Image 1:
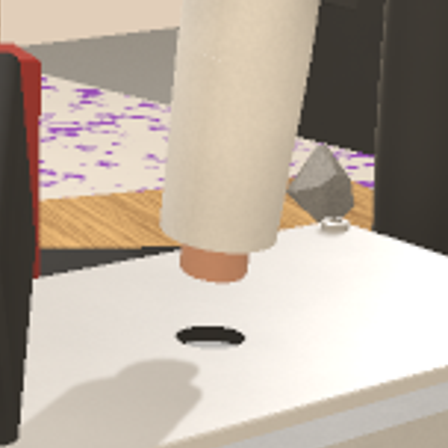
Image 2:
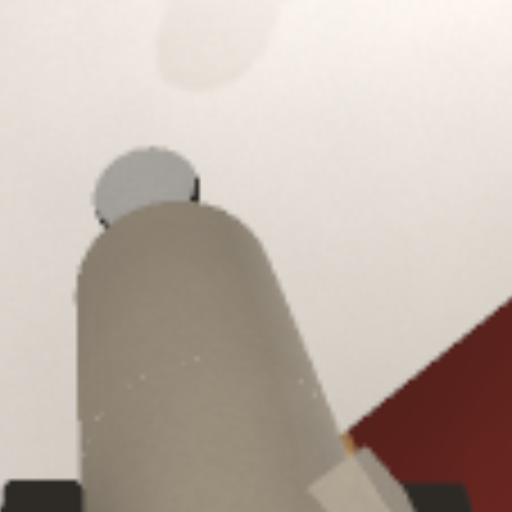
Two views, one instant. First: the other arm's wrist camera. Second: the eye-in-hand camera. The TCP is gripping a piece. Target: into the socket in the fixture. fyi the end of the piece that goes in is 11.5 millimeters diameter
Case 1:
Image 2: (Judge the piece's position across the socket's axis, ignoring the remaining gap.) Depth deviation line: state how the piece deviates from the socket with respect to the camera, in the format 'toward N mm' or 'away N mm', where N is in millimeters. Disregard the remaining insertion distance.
away 1.6 mm

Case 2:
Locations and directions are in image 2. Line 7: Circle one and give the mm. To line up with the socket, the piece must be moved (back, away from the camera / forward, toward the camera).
Forward, toward the camera, 1.6 mm

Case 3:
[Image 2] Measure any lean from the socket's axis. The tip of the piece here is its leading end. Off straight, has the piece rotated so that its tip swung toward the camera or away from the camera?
Away from the camera

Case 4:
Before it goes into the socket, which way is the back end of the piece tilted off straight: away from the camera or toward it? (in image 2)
The back end is tilted 5° toward the camera.
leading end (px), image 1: (212, 270)
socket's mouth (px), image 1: (210, 337)
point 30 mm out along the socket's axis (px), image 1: (216, 162)
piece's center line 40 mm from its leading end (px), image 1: (245, 37)
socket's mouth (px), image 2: (147, 196)
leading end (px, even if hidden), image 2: (168, 259)
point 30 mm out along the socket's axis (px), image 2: (207, 347)
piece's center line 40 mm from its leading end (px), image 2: (215, 485)
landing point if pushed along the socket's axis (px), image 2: (148, 208)
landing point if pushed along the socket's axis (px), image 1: (210, 333)

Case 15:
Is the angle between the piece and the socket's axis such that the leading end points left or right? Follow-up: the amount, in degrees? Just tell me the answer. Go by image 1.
left, 6 deg

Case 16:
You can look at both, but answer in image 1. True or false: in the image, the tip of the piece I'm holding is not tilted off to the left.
False
